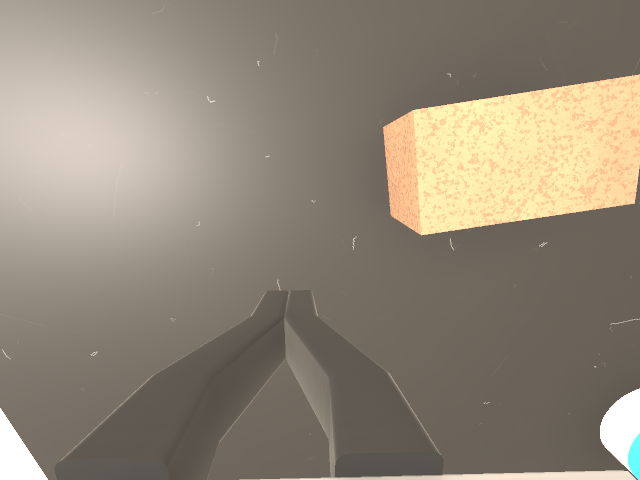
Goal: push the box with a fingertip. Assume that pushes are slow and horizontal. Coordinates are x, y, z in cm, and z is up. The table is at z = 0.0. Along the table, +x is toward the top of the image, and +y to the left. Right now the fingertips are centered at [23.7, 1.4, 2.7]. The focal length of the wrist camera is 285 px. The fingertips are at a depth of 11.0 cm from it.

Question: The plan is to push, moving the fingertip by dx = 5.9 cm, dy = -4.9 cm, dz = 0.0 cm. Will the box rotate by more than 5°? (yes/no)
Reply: yes

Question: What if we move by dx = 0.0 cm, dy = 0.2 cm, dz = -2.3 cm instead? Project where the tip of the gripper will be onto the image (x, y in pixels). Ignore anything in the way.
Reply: [289, 287]

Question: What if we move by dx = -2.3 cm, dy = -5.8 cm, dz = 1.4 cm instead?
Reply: [448, 385]
